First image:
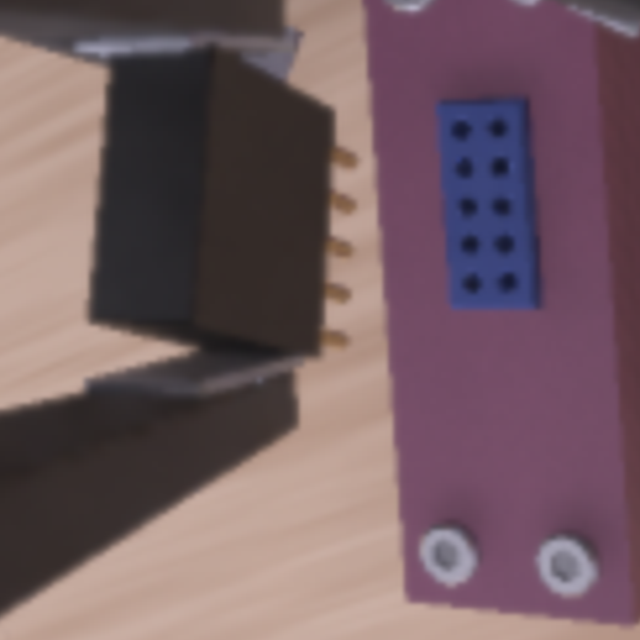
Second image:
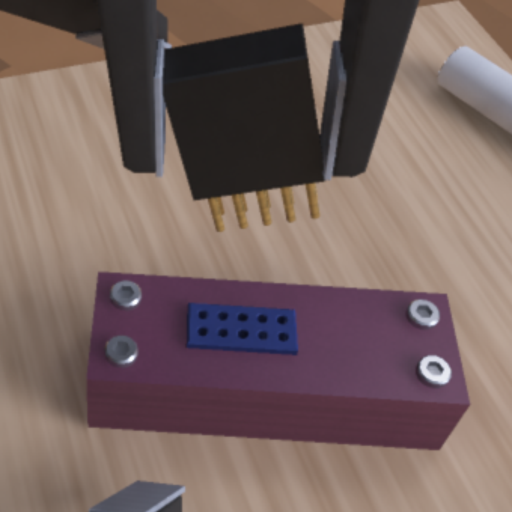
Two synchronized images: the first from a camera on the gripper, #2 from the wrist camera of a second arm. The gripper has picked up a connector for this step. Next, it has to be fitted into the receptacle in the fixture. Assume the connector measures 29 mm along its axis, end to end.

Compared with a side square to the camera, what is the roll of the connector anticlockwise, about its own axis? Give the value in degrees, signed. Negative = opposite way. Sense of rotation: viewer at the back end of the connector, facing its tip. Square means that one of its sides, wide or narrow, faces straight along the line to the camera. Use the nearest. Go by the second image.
-6.2
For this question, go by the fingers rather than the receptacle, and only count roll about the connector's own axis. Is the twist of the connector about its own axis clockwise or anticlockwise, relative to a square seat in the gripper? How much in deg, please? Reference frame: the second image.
0.0°
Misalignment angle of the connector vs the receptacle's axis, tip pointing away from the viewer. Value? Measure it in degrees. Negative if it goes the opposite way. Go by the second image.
-2.4
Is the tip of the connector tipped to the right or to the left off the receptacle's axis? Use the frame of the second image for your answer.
Right
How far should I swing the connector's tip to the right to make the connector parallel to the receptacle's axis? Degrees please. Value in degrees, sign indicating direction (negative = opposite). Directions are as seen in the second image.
-17.7
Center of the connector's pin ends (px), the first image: (324,250)
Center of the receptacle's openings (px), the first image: (484,205)
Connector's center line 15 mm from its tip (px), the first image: (240,217)
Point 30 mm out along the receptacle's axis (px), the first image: (322,251)
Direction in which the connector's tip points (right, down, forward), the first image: [0.45, 0.22, 0.87]
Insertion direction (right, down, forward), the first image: [0.54, -0.08, 0.84]
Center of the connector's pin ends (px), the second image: (266,214)
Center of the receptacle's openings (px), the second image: (242,325)
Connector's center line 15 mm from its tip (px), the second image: (249,136)
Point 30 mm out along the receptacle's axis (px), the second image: (267,213)
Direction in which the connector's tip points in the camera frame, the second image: [0.25, 0.70, 0.66]
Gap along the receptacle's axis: 30 mm
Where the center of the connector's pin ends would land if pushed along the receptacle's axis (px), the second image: (242,324)
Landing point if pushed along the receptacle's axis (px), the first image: (485,205)
